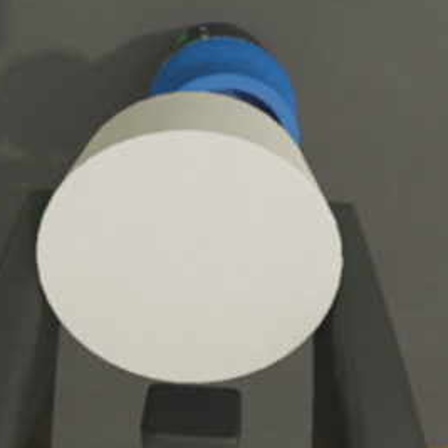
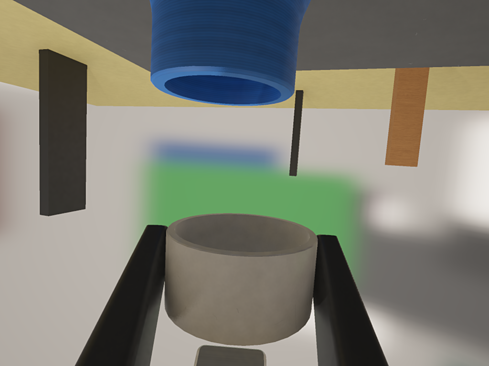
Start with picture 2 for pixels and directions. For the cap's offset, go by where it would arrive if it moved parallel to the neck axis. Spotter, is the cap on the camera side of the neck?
No
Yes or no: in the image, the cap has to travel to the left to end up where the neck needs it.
Yes
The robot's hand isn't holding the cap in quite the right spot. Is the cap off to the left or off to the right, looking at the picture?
It's off to the right.
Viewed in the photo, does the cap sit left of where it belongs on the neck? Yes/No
No
